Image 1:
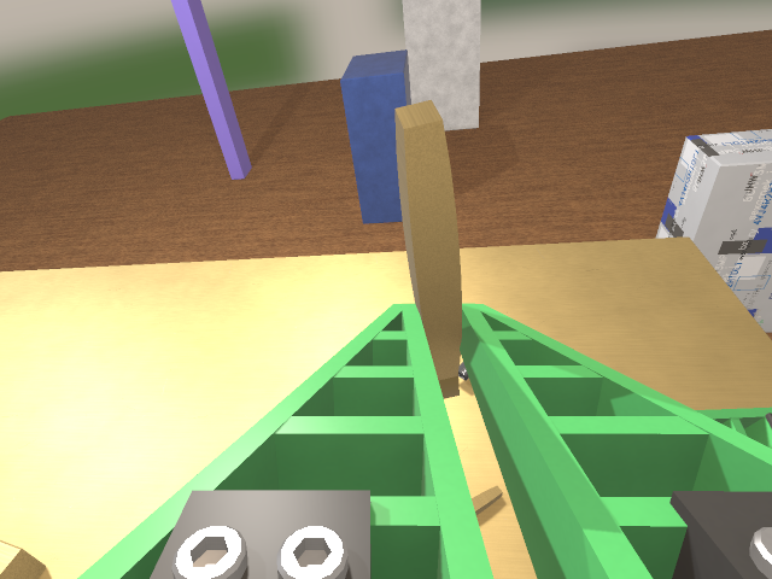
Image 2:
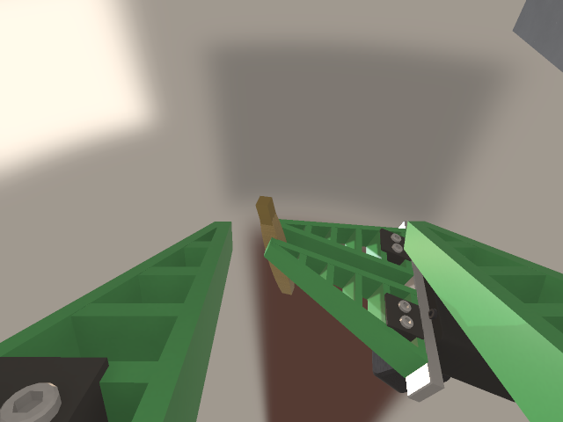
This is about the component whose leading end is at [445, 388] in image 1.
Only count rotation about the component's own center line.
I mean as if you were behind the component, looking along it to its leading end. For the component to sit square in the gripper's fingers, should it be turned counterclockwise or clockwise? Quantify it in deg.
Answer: 9° clockwise
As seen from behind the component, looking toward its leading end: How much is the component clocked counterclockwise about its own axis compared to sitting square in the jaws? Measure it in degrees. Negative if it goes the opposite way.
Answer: 9
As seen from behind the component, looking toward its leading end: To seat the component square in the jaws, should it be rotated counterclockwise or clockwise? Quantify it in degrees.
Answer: 9° clockwise
